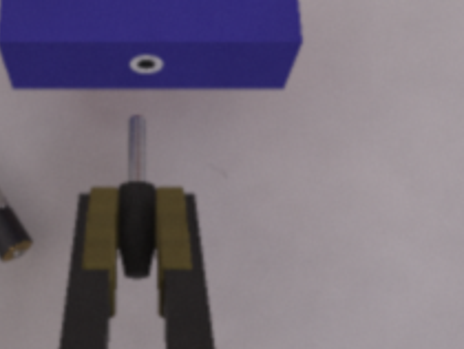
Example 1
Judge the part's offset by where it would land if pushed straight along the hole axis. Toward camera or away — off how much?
10.1 mm away from the camera.
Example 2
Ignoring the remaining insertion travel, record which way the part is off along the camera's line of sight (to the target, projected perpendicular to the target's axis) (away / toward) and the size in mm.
Away, 10.1 mm
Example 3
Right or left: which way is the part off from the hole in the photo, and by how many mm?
Left, 2.2 mm
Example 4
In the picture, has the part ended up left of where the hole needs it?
Yes
